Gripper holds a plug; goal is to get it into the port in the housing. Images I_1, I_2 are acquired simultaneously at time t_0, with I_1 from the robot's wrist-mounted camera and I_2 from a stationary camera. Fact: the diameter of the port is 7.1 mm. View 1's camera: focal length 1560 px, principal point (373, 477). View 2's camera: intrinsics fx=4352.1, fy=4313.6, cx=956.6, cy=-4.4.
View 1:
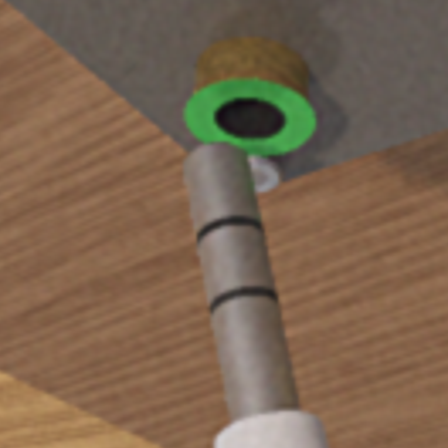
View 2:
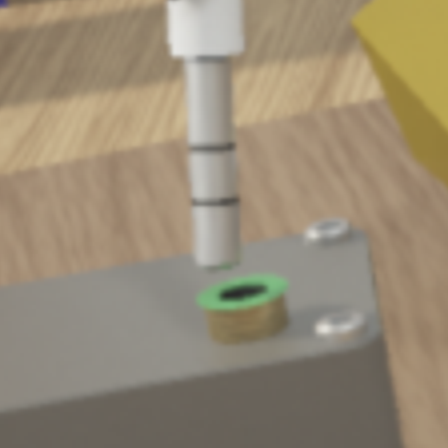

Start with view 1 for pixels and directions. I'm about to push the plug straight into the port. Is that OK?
No. Tilt the plug's rear end 12° left, pivoting on its leading end. Move the plug 3.2 mm right and 0.6 mm away from the camera. Then guide it straight in.
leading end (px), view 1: (214, 154)
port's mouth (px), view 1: (250, 119)
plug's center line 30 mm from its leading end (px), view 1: (269, 435)
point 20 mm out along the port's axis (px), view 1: (240, 298)
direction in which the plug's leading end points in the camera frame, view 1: [-0.20, -0.91, 0.36]
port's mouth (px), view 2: (242, 292)
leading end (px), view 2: (219, 268)
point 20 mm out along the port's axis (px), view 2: (217, 157)
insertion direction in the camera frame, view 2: [0.13, 0.95, 0.28]
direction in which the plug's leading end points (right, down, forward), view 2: [0.04, 1.00, 0.09]
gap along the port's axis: 4.9 mm
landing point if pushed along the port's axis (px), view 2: (225, 300)
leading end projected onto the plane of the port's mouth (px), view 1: (217, 112)
